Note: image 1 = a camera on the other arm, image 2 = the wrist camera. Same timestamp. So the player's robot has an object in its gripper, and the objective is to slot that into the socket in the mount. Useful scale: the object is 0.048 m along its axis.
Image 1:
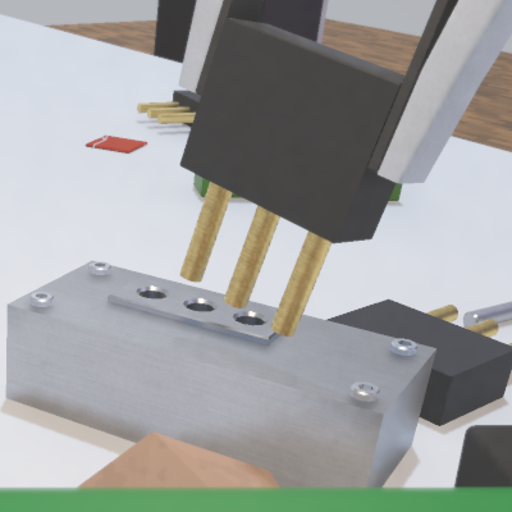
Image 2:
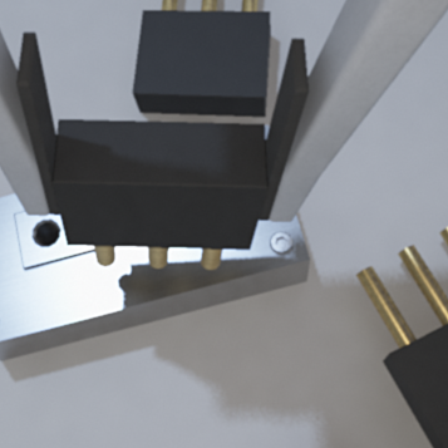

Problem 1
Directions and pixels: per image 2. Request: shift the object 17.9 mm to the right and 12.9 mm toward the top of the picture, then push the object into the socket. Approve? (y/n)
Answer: No. That move goes the wrong way. Tilt the object's top 8.7° to the left and 8.1° toward the bottom of the picture, pivoting on its tip. Turn it 13.9° anticlockwise, as seen from its top. Shift the object 17.9 mm to the left and 12.9 mm toward the top of the picture. Then push it straight in.
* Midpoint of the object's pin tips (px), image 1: x=235, y=303
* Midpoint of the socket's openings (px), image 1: x=200, y=305
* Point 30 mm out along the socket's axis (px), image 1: x=216, y=169
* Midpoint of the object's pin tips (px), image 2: x=158, y=258
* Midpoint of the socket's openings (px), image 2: x=92, y=220
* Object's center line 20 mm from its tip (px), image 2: x=159, y=221
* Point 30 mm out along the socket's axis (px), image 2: x=61, y=179
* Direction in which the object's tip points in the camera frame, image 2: [-0.01, 0.48, 0.88]
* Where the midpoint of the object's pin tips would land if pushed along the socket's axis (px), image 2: x=163, y=268
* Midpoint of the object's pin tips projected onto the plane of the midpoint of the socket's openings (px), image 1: x=228, y=346

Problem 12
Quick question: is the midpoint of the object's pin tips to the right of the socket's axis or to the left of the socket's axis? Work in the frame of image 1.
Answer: Right

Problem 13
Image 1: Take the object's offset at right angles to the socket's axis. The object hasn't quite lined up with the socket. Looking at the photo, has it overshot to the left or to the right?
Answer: It has overshot to the right.
